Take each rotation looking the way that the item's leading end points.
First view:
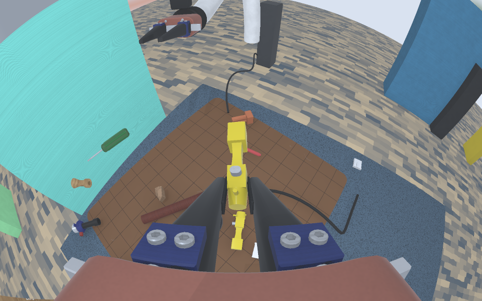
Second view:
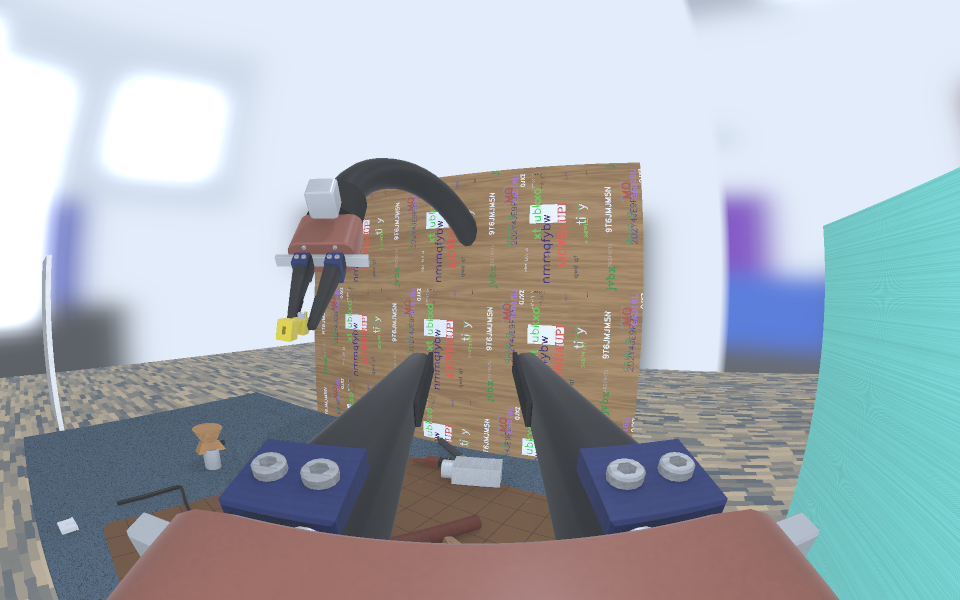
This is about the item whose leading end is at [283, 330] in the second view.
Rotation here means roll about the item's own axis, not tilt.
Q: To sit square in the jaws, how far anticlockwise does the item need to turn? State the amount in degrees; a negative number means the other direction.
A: -7.1
